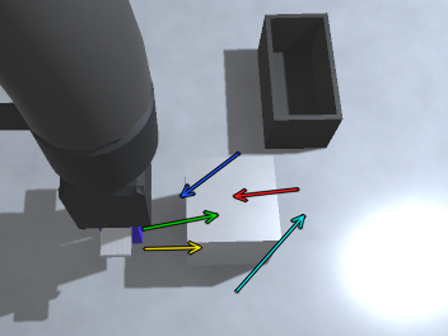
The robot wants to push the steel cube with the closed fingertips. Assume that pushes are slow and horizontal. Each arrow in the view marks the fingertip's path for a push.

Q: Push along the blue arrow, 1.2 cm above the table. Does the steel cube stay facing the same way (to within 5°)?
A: No
